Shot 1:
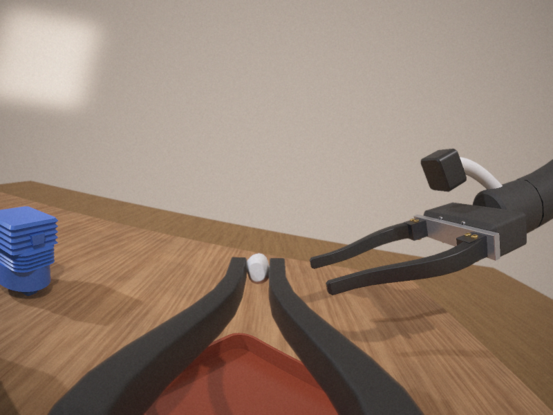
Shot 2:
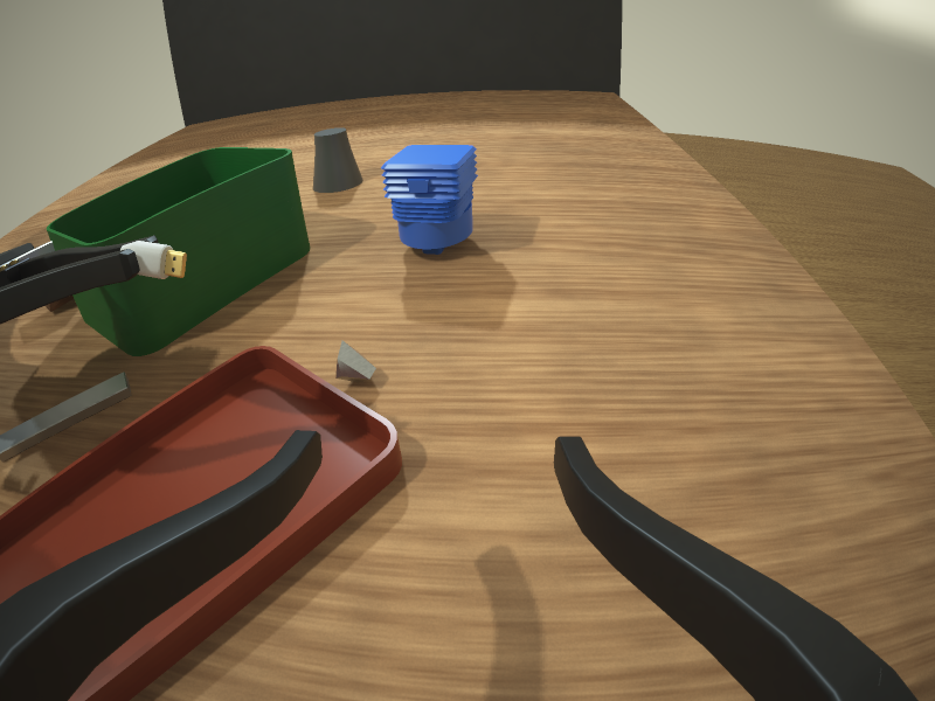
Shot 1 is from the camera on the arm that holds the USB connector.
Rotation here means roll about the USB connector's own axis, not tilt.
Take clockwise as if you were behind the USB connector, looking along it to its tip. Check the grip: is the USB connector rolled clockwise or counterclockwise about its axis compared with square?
Counterclockwise

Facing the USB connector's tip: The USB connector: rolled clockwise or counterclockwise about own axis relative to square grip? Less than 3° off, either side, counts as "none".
Clockwise

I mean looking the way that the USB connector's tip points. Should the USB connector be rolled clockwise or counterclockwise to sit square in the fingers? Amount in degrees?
Clockwise, 16°
